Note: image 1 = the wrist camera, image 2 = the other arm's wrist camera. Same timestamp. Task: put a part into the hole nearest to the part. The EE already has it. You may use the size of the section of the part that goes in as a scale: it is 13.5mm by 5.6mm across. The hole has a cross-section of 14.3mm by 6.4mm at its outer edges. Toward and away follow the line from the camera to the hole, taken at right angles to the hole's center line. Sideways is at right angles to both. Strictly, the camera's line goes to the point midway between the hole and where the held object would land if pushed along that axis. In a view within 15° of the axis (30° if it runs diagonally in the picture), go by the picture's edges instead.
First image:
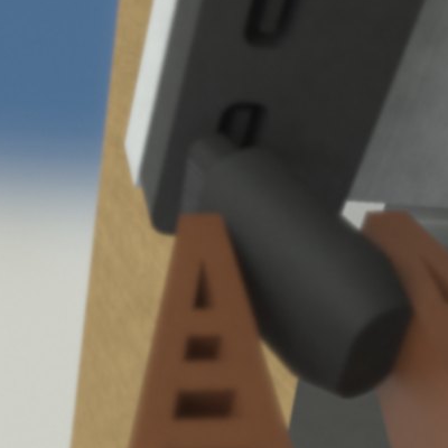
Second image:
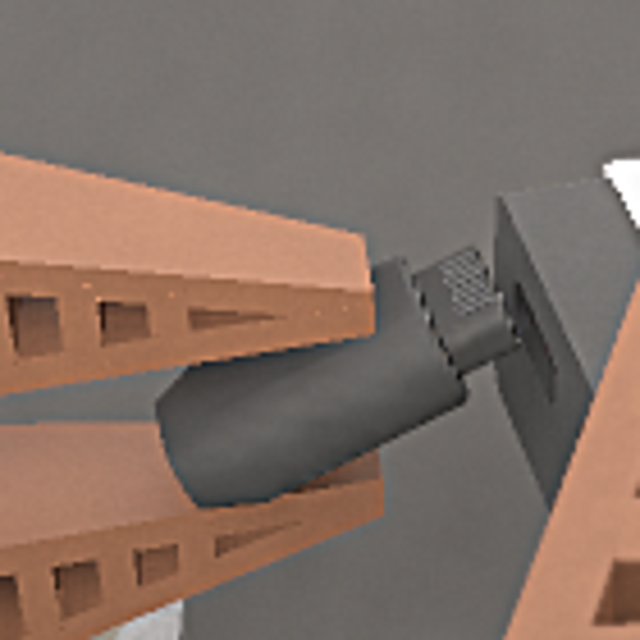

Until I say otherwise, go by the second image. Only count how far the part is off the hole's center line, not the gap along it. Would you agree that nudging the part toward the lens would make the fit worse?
Yes
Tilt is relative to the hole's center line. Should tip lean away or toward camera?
away
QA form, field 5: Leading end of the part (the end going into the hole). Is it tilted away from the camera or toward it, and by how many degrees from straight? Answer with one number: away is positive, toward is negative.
-14.3°
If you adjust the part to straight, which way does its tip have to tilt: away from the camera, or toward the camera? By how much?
Away from the camera, 14.3 degrees
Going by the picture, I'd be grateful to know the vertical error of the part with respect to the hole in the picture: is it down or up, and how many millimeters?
Up, 5.1 mm
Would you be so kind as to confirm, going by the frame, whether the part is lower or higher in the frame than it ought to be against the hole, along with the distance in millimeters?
Higher, 5.1 mm
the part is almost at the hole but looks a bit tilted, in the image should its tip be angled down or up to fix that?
its tip should be angled down.
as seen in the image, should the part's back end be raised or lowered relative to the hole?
it should be raised.
